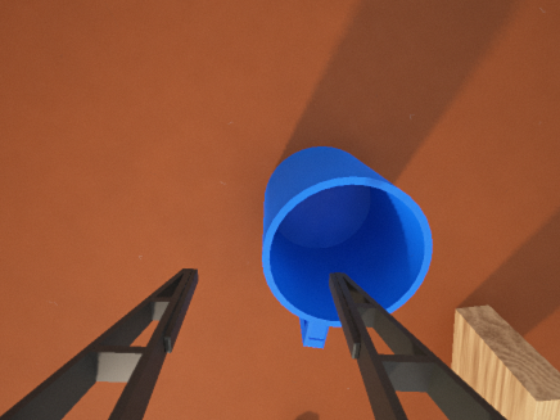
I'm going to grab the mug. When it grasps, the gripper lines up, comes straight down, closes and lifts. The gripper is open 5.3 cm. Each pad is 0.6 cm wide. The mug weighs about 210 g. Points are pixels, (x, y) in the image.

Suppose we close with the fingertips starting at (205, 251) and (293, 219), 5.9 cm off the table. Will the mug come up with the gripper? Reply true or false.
true
